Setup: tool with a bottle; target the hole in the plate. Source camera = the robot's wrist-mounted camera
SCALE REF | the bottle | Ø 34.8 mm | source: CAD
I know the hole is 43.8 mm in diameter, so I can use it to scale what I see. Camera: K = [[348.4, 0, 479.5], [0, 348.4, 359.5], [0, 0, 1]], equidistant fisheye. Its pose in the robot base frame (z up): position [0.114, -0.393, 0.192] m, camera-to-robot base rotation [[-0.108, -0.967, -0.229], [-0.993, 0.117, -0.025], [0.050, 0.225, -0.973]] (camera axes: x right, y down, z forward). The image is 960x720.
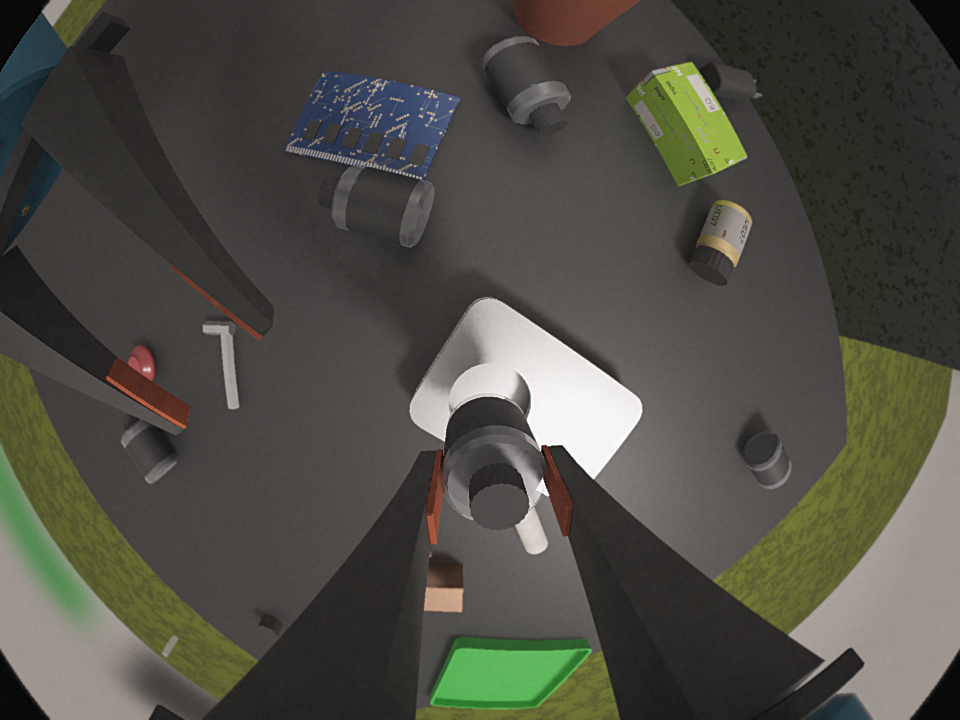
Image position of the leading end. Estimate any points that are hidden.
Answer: (486, 429)
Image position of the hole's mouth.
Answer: (490, 403)
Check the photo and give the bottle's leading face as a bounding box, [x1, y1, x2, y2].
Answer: [451, 396, 521, 460]
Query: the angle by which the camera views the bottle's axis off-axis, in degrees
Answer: 24.8°
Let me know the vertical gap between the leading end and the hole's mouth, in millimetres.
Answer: 33.1 mm
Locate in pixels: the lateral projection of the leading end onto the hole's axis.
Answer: (496, 430)
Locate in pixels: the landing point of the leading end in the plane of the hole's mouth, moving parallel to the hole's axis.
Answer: (482, 403)
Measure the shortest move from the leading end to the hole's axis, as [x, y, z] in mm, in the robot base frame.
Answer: [-0.9, -4.2, 0.0]
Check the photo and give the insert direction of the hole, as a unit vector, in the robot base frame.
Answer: [0.00, 0.00, -1.00]
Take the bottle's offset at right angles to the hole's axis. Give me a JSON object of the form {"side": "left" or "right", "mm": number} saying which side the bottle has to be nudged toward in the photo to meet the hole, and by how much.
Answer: {"side": "right", "mm": 4.1}
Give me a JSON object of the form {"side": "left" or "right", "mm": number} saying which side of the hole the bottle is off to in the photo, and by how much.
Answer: {"side": "left", "mm": 4.1}
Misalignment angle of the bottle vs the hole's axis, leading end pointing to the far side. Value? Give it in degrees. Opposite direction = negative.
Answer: 0.0
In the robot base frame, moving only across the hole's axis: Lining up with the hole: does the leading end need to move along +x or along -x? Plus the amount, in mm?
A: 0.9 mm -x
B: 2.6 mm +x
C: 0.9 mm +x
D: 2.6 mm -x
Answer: A
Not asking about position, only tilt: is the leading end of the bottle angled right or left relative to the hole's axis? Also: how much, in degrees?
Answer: 0.0°
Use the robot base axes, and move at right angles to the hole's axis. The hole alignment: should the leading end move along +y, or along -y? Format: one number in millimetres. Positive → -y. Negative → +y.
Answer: 4.2
